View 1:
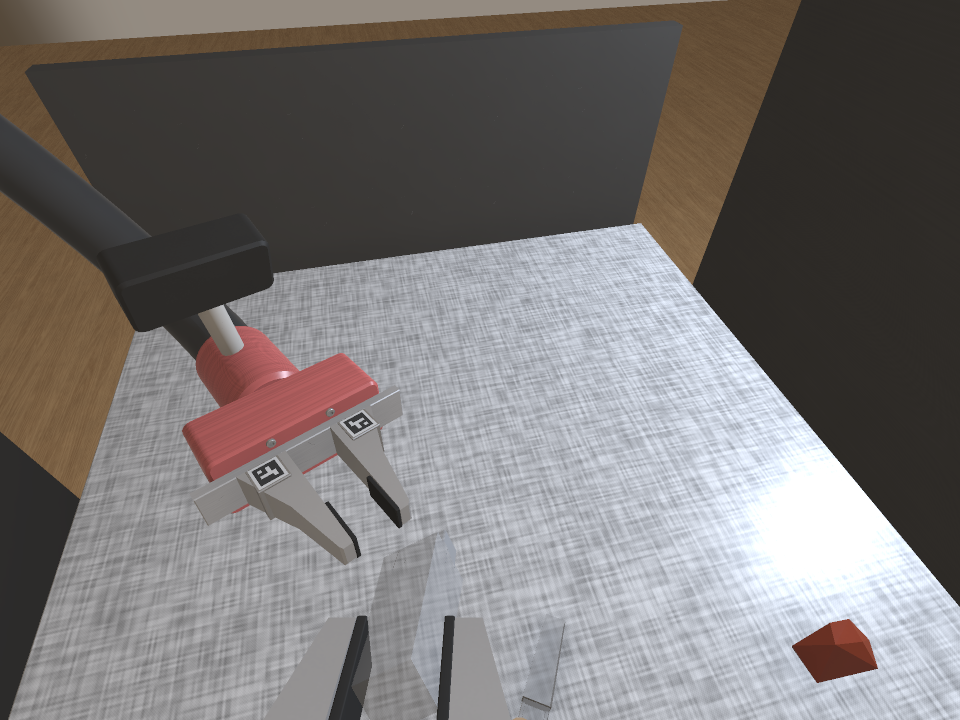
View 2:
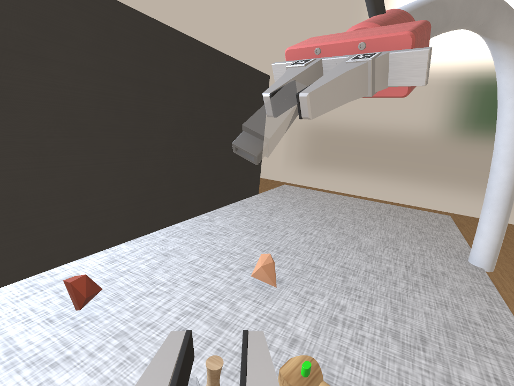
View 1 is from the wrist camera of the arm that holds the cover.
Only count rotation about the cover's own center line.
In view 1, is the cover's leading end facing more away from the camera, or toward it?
away

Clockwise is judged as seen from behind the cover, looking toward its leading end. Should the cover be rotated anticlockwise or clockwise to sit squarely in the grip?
clockwise
